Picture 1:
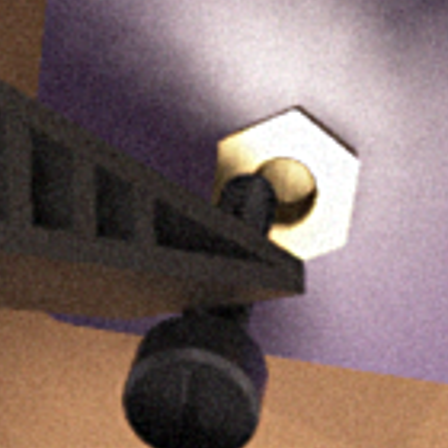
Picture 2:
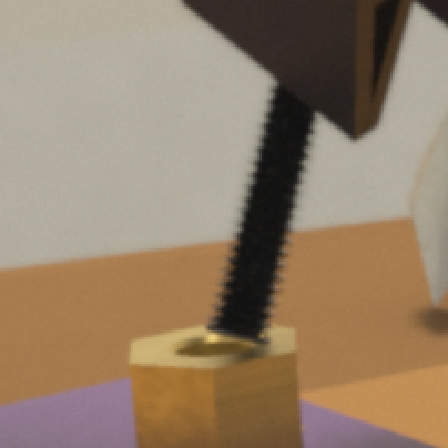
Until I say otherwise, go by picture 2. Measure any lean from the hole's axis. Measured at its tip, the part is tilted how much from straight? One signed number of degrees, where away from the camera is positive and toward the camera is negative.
-9.4°
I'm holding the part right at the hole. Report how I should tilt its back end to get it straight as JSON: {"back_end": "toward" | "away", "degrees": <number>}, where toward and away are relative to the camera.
{"back_end": "toward", "degrees": 9.4}
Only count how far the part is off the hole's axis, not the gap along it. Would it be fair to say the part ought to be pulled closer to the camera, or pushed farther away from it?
pushed
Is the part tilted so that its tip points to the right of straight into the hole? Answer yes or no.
no
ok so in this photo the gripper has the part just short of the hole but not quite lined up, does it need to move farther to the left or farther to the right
farther to the left
